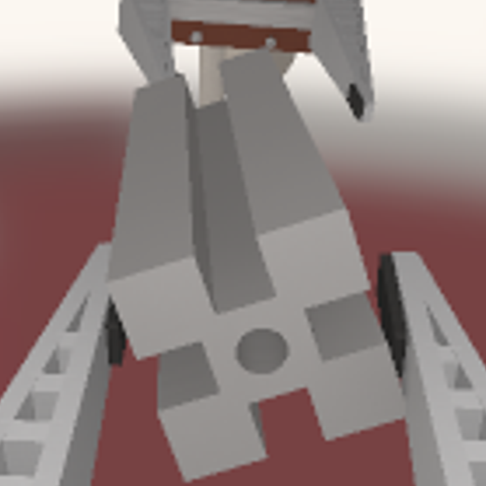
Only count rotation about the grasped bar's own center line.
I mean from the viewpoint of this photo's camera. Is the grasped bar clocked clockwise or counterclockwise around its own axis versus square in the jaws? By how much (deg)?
counterclockwise, 18°

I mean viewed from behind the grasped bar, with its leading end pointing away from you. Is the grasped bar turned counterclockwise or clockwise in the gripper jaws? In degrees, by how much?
counterclockwise, 18°
